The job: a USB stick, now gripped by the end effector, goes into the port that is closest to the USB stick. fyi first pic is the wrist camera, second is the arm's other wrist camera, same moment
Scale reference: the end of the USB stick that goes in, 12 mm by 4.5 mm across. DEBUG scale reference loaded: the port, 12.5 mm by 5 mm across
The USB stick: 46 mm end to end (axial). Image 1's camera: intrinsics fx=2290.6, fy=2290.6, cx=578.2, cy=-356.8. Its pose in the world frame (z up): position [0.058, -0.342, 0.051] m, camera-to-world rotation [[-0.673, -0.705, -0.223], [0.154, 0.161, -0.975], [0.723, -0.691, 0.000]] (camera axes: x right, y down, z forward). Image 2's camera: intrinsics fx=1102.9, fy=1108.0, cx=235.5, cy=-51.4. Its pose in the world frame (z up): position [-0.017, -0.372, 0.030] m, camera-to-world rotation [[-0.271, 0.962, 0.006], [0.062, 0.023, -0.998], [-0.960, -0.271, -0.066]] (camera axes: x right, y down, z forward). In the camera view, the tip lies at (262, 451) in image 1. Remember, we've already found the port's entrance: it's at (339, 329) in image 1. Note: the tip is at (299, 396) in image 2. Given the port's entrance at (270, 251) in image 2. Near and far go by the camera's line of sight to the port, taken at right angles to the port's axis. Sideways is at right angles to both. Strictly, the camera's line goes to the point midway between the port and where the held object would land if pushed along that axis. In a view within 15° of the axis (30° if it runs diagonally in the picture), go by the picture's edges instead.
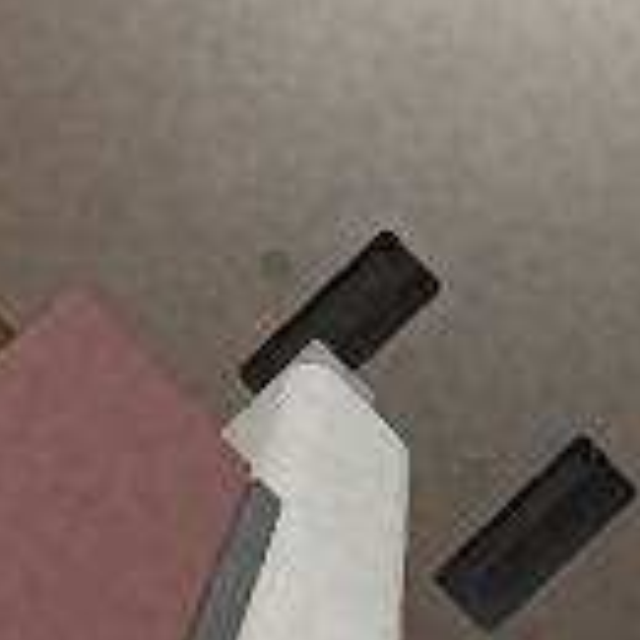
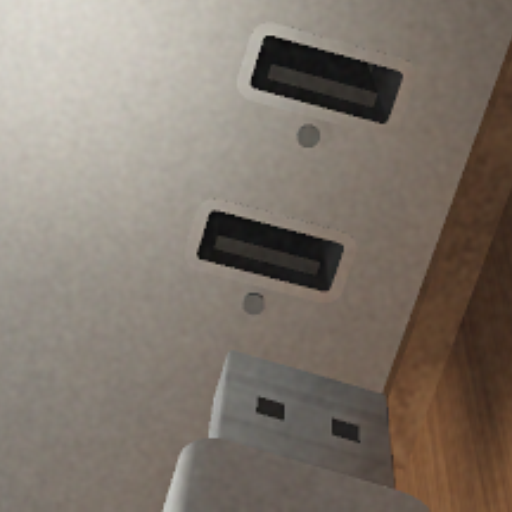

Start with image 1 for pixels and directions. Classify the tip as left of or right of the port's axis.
left
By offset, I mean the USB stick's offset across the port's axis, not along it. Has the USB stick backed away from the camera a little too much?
Yes
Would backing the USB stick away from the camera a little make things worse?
Yes
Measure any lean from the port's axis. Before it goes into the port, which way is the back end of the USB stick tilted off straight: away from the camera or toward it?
The back end is tilted 4° toward the camera.
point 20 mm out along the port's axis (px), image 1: (298, 447)
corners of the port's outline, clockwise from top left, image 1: (233, 371), (386, 225), (445, 286), (292, 432)
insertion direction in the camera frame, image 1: [0.00, 0.00, 1.00]
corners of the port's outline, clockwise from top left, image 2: (210, 208), (345, 244), (329, 293), (195, 257)
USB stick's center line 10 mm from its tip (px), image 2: (297, 491)
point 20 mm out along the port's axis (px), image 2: (278, 392)
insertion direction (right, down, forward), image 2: [0.00, -0.24, 0.97]
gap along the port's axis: 18.6 mm
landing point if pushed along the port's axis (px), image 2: (288, 265)
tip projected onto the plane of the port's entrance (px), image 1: (305, 341)
